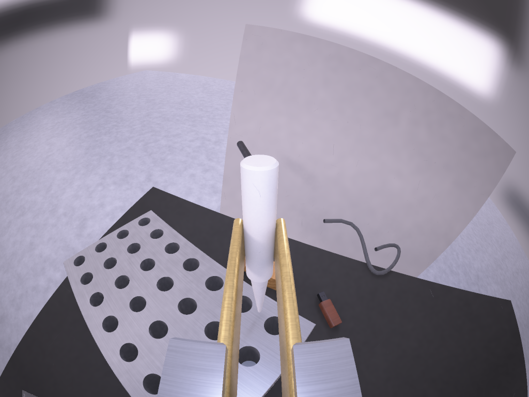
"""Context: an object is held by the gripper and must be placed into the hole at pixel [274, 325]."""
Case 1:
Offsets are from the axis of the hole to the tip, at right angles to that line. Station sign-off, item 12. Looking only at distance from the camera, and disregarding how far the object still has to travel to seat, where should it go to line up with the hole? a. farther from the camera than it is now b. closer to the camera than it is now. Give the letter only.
b

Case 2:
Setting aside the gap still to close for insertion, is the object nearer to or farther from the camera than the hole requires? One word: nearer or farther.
farther

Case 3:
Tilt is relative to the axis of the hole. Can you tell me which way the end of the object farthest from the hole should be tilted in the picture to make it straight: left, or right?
Right

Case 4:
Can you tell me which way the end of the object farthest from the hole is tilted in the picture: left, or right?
Left

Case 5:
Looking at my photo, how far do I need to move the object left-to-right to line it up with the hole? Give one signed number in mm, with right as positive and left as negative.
+11.3 mm

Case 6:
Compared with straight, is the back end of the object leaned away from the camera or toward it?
Away from the camera

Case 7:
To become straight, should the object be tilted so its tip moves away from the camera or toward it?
It should be tilted so its tip moves away from the camera.

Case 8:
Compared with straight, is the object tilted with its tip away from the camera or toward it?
It's tilted with its tip toward the camera.
